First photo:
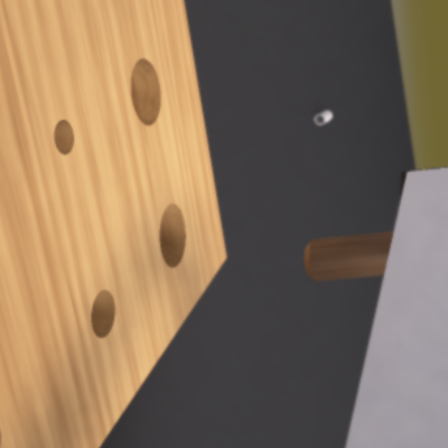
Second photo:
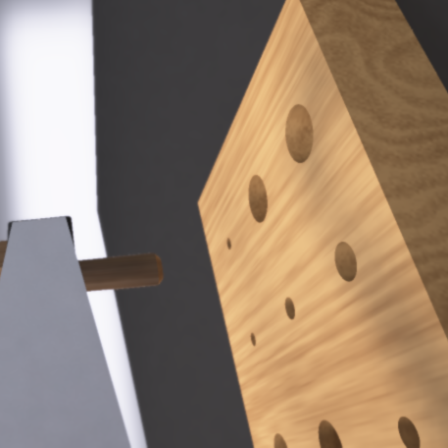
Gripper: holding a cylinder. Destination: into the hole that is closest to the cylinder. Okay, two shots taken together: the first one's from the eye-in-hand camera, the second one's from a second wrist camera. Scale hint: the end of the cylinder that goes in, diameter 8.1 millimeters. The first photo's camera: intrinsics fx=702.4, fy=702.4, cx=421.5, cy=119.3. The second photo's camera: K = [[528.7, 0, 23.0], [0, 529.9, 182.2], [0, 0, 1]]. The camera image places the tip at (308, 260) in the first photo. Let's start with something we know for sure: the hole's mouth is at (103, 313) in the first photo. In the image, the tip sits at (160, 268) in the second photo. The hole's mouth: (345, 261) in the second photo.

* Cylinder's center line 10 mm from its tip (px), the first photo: (358, 256)
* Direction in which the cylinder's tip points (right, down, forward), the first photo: [-0.99, 0.11, 0.08]
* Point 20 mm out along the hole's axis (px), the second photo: (257, 267)
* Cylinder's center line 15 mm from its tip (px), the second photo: (100, 274)
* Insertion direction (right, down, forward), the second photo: [1.00, -0.07, -0.05]
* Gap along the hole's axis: 40.8 mm
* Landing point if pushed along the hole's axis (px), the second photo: (327, 258)
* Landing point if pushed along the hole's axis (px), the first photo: (105, 272)
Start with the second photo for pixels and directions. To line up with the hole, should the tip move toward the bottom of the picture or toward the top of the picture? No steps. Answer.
Down
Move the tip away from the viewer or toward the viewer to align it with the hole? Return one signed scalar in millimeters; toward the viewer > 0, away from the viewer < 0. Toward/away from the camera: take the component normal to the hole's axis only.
7.9
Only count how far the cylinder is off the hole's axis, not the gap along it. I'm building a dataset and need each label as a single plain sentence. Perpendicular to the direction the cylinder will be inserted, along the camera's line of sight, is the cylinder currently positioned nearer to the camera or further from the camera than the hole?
It is positioned further from the camera.
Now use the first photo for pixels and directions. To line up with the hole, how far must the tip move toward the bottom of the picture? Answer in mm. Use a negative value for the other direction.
7.9
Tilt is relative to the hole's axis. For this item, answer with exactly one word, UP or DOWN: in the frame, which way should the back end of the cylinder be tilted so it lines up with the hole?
DOWN
